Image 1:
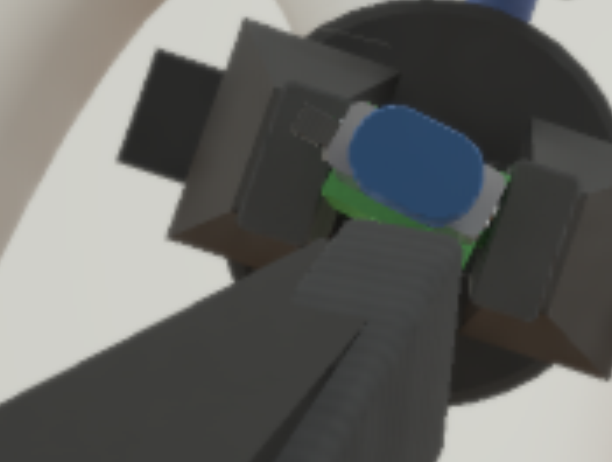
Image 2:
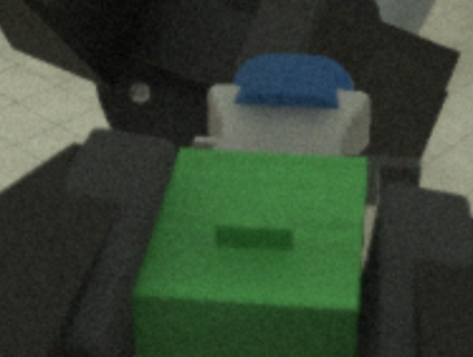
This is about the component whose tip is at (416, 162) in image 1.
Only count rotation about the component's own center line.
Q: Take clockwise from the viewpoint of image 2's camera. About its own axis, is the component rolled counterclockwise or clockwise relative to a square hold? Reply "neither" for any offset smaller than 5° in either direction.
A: Counterclockwise

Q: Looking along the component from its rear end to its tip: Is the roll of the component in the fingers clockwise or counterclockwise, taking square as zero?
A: Counterclockwise

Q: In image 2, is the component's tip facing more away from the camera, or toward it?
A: Away

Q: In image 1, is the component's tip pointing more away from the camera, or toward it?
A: Toward

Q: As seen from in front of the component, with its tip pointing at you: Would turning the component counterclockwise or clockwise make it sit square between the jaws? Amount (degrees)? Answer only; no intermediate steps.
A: Counterclockwise, 9°
